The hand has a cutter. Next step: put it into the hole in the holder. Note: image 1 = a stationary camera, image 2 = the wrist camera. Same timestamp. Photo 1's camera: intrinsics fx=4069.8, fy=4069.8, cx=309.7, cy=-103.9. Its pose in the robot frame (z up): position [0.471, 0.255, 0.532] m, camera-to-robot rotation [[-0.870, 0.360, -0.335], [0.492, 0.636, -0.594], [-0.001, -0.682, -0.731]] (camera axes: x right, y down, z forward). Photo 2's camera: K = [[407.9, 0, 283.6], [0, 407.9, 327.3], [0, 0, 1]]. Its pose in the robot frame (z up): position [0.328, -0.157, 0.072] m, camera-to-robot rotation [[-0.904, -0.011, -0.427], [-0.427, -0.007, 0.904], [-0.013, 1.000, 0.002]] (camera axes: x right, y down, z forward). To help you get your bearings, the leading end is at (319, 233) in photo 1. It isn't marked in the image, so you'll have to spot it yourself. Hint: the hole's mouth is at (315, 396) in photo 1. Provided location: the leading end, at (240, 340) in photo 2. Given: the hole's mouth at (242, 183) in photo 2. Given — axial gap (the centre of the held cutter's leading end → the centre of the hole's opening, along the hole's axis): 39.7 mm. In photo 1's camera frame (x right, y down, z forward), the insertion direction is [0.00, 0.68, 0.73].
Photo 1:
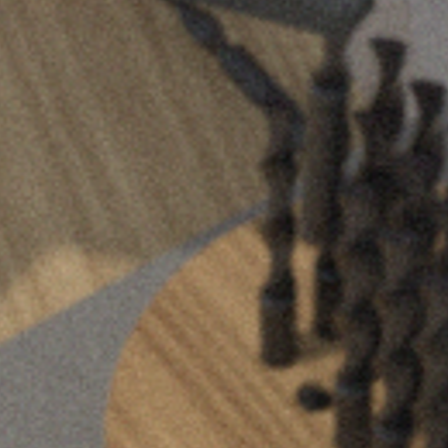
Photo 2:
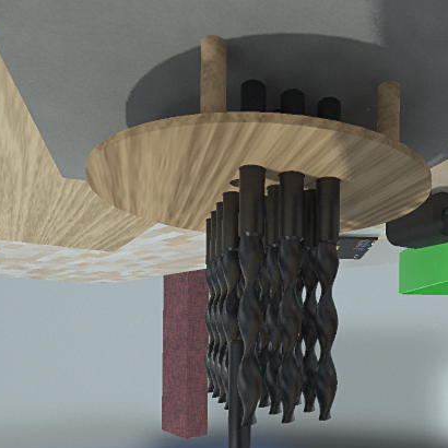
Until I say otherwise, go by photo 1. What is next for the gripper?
Tilt the cutter's back end 2.2 deg left, pivoting on its leading end. Shift the cutter 0.6 mm left. Then push it straight in.
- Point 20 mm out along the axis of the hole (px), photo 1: (315, 315)
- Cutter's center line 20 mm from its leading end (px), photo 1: (325, 148)
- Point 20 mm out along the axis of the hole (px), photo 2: (241, 262)
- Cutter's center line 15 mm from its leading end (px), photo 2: (239, 398)
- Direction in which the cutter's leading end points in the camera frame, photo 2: [0.02, -1.00, -0.05]
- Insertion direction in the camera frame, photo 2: [0.01, -1.00, 0.00]
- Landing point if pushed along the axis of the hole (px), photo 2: (242, 184)
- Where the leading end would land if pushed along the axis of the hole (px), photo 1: (319, 398)
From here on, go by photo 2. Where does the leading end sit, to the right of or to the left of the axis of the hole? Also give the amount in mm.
0.1 mm right
